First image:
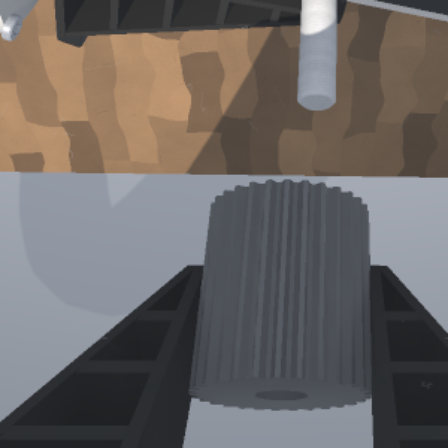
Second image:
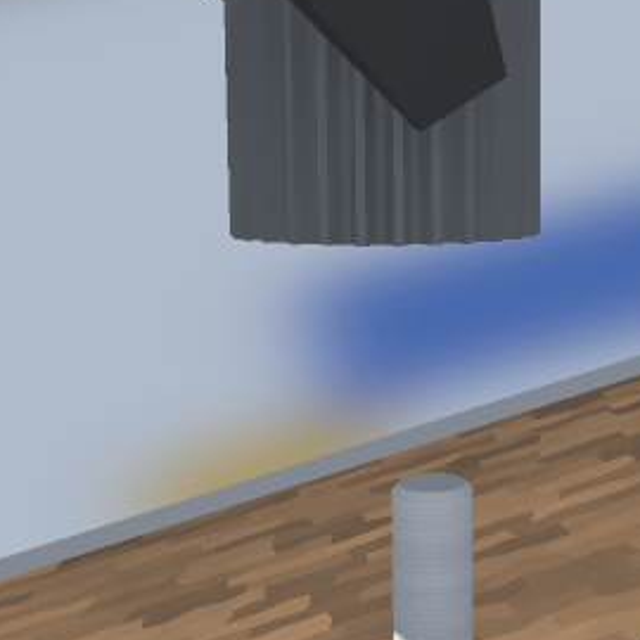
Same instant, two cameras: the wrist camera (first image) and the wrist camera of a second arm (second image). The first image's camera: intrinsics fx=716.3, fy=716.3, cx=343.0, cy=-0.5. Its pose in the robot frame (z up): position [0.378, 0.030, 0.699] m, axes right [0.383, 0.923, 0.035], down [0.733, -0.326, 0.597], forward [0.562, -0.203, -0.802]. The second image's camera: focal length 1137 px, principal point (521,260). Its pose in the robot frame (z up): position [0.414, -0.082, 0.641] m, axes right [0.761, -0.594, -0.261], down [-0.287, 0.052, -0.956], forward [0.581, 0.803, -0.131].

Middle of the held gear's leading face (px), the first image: (290,212)
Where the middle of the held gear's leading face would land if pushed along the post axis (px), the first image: (295,90)
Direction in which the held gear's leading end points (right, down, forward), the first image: [0.00, -0.79, 0.62]
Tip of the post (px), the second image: (432,482)
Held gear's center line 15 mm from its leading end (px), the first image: (284,323)
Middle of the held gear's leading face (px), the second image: (387,233)
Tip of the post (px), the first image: (316,102)
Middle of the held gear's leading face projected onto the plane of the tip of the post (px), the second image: (390,498)
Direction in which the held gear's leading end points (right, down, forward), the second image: [0.00, 1.00, 0.10]
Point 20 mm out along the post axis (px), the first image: (313,220)
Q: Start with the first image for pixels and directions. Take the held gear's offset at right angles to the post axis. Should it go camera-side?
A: No.
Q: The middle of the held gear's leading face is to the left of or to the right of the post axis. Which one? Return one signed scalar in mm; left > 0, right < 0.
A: 3
